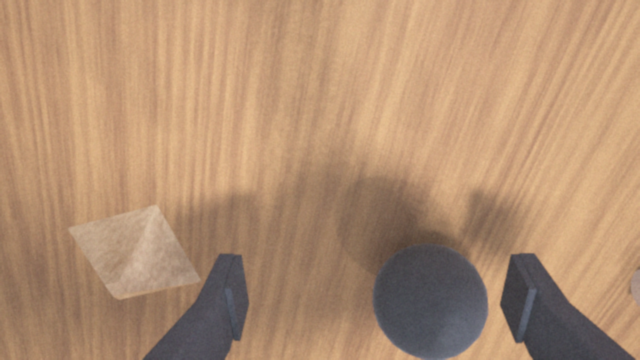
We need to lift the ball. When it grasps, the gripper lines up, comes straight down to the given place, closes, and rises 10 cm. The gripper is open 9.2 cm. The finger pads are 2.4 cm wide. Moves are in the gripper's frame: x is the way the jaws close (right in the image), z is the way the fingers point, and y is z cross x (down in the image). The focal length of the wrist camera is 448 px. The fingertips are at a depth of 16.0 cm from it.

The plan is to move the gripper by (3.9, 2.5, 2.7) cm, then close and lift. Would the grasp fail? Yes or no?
No
